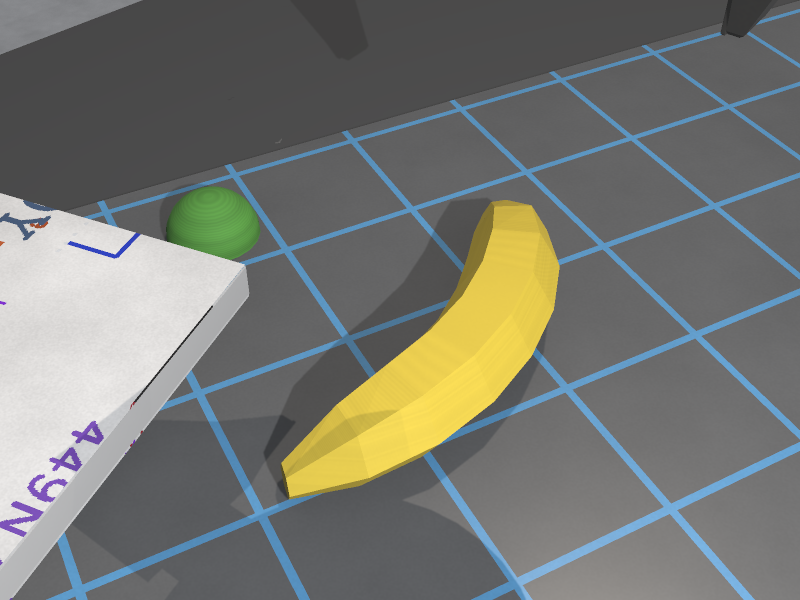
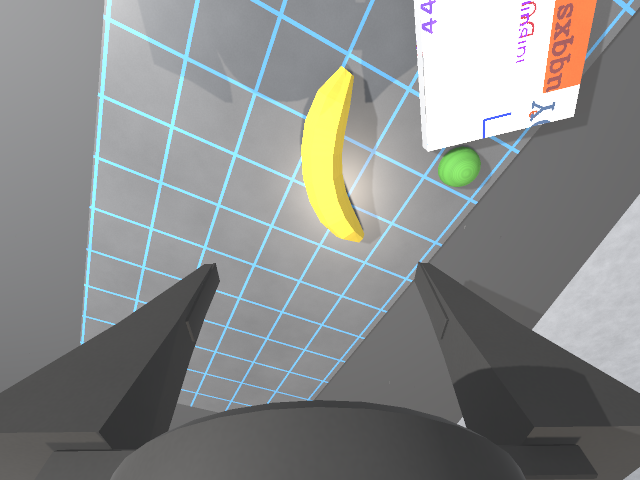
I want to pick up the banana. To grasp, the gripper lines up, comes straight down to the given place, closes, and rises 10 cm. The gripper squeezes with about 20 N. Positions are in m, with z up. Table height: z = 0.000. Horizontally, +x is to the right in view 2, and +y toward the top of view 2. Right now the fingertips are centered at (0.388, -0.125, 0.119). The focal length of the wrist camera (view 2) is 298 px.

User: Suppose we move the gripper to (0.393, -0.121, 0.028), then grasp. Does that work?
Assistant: No.

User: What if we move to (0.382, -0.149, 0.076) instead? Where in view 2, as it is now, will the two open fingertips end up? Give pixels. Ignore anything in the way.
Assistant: (237, 257) and (379, 257)

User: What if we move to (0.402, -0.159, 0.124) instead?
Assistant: (258, 334) and (435, 333)

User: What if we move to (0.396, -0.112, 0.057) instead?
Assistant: (259, 186) and (404, 185)

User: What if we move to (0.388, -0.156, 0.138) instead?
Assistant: (219, 357) and (415, 356)

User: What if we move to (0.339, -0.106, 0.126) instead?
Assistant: (69, 242) and (298, 241)

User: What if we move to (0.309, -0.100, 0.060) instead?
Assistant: (93, 167) and (248, 167)

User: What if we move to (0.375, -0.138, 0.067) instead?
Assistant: (225, 232) and (365, 232)

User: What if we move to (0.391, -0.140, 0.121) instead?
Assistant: (231, 300) and (418, 299)
